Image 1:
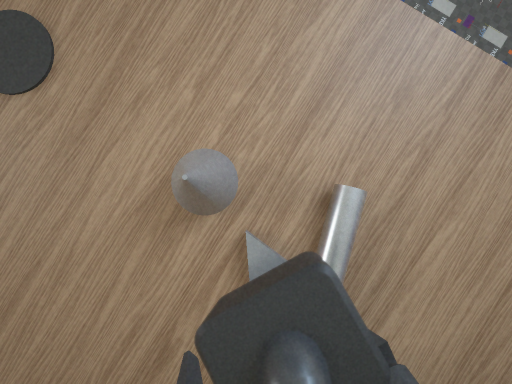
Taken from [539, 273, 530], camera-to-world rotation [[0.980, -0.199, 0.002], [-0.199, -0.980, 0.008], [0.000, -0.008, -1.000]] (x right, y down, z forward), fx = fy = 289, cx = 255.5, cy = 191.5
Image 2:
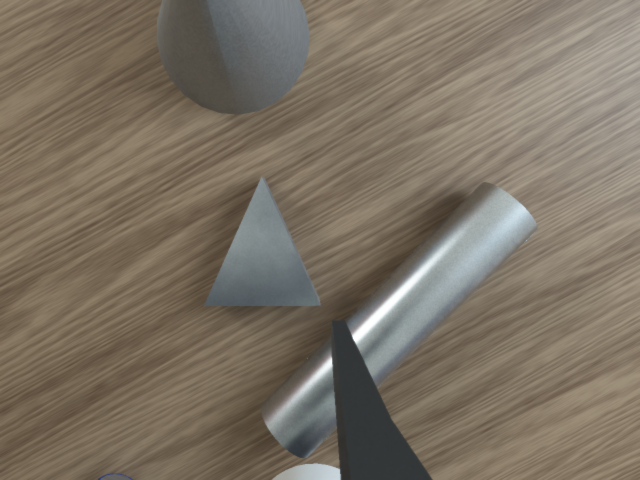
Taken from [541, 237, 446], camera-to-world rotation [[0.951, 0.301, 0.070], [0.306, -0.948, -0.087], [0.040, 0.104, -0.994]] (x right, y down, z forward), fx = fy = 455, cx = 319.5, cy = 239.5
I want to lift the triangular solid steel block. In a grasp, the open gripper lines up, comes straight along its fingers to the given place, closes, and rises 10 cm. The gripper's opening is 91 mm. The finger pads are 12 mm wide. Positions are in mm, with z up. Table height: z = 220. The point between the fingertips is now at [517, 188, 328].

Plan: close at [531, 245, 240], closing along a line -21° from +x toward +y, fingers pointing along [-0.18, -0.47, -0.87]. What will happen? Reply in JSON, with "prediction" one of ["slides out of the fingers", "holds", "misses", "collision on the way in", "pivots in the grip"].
{"prediction": "collision on the way in"}
